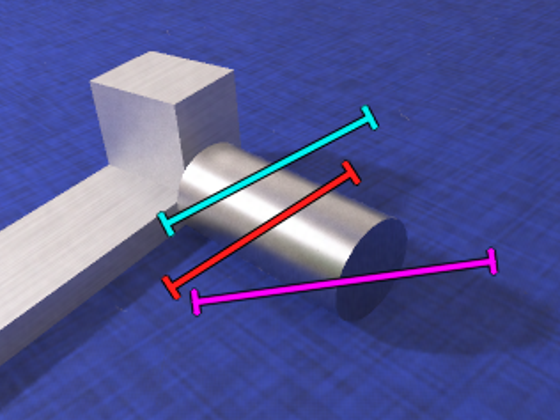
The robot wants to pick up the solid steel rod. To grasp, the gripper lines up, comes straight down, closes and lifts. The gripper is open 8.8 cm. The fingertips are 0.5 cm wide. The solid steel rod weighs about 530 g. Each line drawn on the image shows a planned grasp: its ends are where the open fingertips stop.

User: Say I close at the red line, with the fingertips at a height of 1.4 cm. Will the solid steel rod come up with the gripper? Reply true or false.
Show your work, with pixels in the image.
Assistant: Open fingertips: (171, 287) and (351, 172)
Way in: clear.
The fingers overlap it by 2.0 cm from their tips.
Width at the pads: 3.4 cm
Once gripped, the pads press on it head-on.
Weight: about 530 g
Center of mass: (285, 225), 0.8 cm horizontally from the middle of where it's gripped
The pads can hold that.
Answer: true
